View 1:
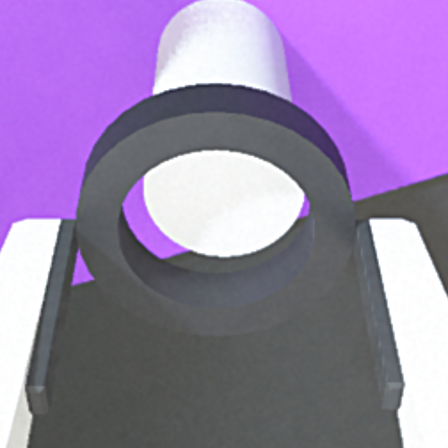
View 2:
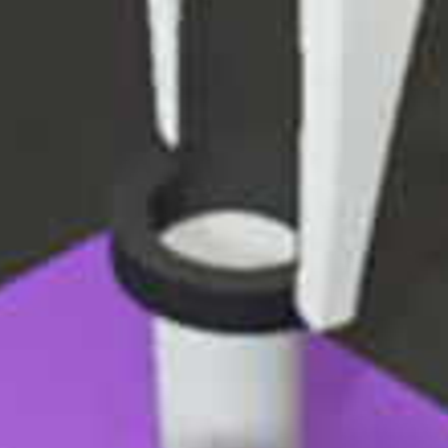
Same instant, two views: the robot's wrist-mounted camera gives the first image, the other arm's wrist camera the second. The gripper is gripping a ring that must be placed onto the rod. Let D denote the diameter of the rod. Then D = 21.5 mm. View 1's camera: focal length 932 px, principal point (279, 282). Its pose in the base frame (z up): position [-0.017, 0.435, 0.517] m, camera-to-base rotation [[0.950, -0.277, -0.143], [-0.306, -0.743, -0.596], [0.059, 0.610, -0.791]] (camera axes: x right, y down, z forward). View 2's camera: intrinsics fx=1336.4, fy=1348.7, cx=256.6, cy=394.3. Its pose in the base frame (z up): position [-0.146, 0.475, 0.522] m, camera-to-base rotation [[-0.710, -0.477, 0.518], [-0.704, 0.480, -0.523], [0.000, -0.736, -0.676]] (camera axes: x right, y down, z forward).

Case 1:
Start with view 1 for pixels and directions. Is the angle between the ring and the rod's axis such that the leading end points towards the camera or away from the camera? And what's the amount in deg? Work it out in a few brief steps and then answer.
If it were straight, the ring would be seen about 33° from end-on
It's seen about 35° from end-on
Its tail end leans 35 - 33 = 2° away from the camera, so its leading end points towards the camera
Answer: Towards, 2°
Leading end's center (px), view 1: (216, 201)
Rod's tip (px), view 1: (224, 191)
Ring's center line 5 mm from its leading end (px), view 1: (216, 223)
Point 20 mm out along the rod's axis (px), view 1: (226, 281)
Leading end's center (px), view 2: (238, 256)
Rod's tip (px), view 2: (229, 259)
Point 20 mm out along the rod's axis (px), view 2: (227, 133)
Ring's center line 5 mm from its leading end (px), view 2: (240, 226)
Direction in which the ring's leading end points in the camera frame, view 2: [-0.04, 0.75, 0.66]
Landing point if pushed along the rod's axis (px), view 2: (238, 261)
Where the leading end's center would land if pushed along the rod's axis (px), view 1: (216, 197)
